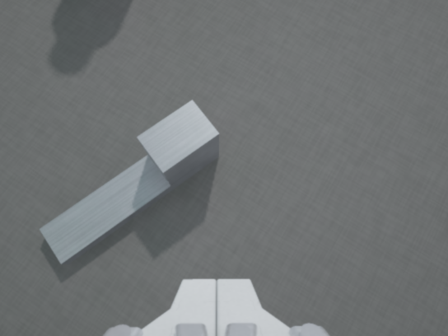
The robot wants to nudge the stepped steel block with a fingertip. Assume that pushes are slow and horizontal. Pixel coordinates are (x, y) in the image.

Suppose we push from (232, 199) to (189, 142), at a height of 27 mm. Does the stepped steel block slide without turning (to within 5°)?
No
